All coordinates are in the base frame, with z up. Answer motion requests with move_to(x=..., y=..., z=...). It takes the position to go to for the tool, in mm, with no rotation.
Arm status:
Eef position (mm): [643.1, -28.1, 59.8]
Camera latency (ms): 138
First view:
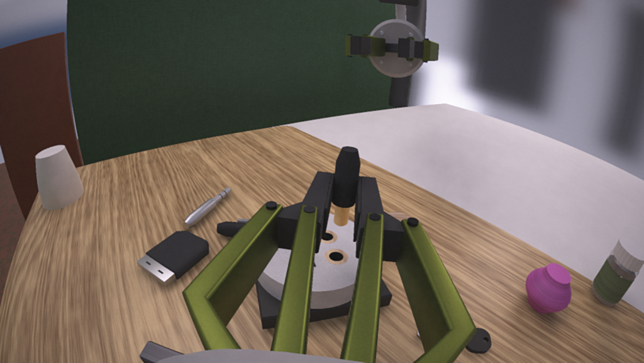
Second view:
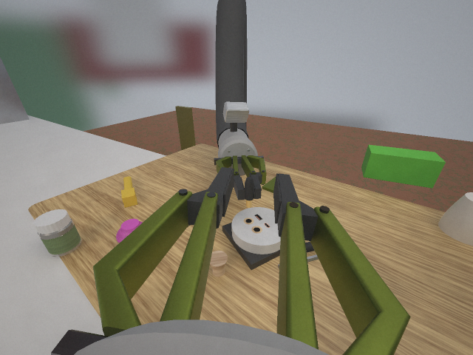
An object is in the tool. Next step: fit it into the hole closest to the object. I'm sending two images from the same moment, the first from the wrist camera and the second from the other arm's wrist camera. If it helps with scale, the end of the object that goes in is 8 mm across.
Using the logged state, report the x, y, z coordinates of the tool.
[643.1, -28.1, 59.8]
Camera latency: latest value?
138 ms
